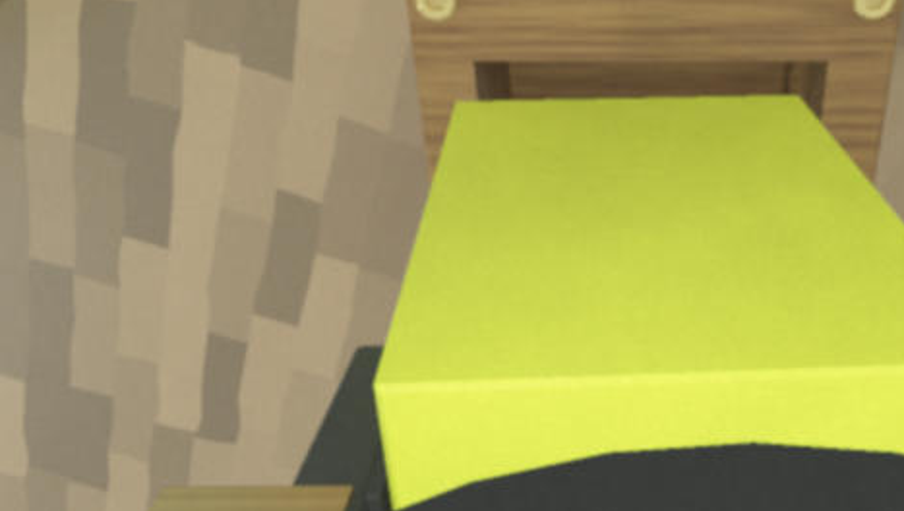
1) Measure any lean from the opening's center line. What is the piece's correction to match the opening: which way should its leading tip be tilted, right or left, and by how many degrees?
Right, 4.7 degrees
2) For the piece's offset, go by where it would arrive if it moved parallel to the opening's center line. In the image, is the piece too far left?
Yes
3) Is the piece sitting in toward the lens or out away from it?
in
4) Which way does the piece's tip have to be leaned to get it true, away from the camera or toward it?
Toward
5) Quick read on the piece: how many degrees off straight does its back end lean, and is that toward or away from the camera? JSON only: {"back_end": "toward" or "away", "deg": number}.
{"back_end": "toward", "deg": 4.0}
